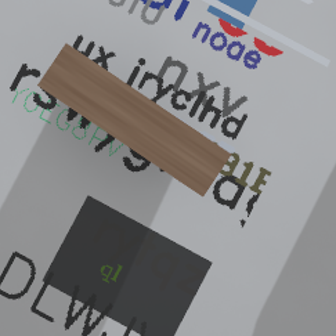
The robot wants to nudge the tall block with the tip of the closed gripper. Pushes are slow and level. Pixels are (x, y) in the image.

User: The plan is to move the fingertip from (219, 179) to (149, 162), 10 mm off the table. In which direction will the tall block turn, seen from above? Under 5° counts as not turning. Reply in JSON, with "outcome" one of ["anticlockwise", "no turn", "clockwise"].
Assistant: {"outcome": "clockwise"}
